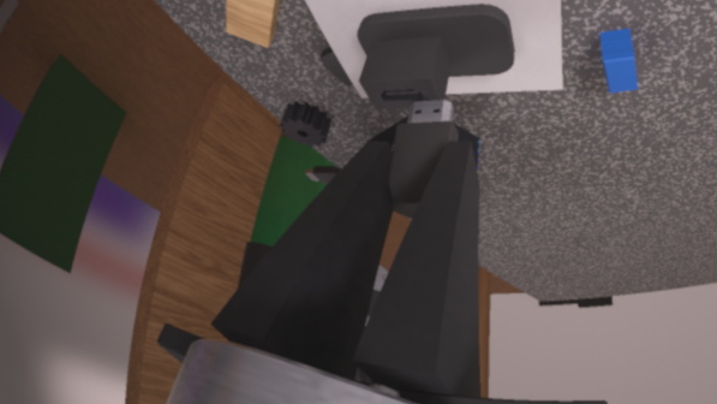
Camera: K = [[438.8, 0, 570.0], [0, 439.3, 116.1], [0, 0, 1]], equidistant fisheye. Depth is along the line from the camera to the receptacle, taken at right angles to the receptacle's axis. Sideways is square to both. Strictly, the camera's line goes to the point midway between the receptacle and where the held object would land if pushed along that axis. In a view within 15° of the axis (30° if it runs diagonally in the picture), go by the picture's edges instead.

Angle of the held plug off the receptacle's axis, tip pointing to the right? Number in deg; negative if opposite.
-2
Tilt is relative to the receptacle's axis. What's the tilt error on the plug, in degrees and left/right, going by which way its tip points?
2° left
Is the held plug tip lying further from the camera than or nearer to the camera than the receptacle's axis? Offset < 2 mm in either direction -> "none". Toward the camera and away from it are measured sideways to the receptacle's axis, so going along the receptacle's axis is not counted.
none
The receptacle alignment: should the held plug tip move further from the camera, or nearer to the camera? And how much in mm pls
Nearer, 1.0 mm
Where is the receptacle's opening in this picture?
x=401, y=94
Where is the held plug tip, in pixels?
x=431, y=104
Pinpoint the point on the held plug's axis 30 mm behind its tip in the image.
x=420, y=190
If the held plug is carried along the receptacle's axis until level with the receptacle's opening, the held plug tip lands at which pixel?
x=431, y=103
